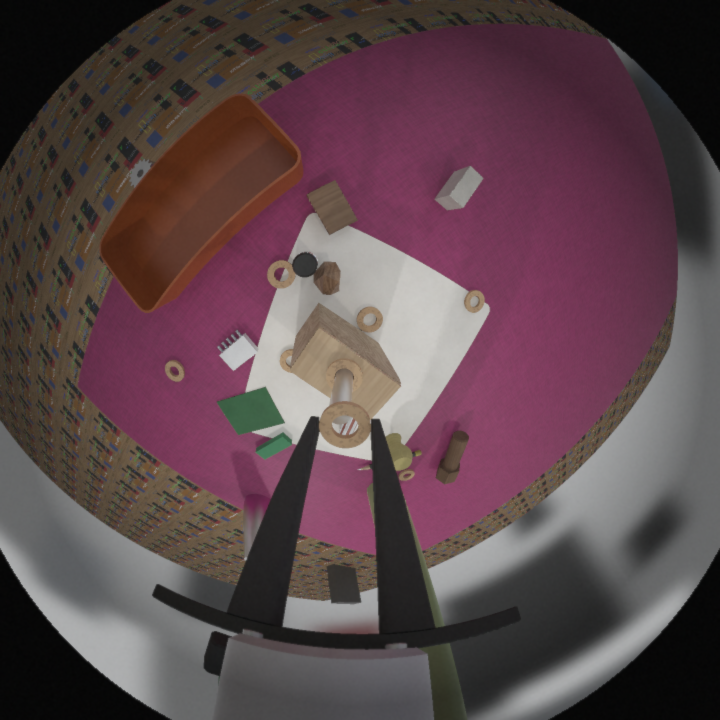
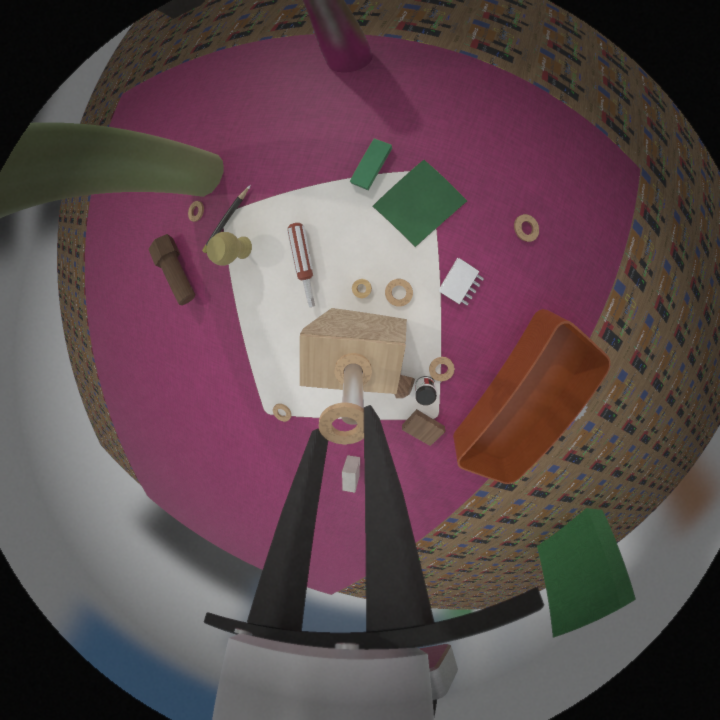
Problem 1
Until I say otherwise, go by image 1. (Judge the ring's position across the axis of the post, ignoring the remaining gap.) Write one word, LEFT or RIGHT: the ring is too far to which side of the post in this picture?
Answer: RIGHT
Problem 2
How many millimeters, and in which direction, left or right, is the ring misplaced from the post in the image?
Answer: 4.3 mm, right
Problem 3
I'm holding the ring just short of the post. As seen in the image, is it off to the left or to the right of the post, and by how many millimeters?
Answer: To the right, 4.3 mm
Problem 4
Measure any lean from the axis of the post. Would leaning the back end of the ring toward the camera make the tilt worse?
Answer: Yes
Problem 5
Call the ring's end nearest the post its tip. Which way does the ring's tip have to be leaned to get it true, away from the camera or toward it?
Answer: Toward
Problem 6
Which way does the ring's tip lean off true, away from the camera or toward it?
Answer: Away
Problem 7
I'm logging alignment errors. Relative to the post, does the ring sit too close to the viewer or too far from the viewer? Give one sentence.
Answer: It sits too far from the viewer.
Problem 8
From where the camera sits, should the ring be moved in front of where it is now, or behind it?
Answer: in front
